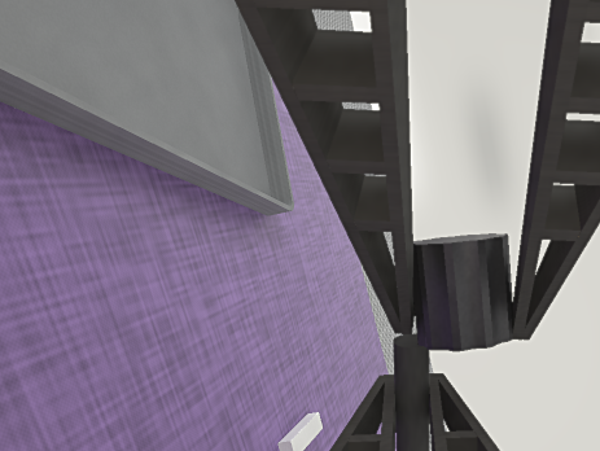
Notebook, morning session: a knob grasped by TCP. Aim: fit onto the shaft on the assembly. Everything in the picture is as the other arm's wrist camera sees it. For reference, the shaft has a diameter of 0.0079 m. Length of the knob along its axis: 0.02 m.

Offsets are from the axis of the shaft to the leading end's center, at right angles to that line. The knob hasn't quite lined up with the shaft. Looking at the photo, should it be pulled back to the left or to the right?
It should be pulled back to the left.

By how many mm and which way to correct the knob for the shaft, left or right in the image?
11.8 mm left

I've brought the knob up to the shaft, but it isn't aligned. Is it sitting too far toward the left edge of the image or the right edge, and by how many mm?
The right edge, 11.8 mm

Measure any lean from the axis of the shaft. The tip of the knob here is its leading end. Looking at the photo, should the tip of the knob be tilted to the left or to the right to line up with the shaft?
To the left.

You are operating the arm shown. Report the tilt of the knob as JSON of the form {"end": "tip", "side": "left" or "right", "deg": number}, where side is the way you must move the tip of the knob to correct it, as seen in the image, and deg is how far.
{"end": "tip", "side": "left", "deg": 6}

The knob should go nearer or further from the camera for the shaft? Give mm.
Further, 6.5 mm.

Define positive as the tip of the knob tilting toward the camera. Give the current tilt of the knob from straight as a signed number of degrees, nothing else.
9
